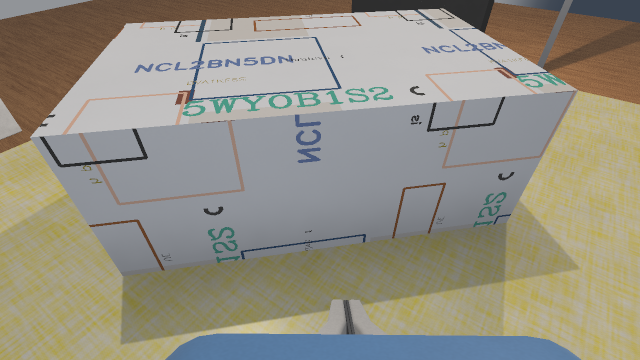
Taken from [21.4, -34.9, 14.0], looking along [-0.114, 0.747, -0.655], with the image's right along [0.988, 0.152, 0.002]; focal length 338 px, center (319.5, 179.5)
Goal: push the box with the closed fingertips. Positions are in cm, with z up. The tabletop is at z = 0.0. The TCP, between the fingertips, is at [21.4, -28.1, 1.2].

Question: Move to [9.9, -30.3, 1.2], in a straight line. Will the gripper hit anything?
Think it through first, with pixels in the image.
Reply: Path of the gripper's tip: [345, 312] to [45, 320]
Height above the table: 1.2 cm to 1.2 cm
Nothing is in the way.
Answer: No.
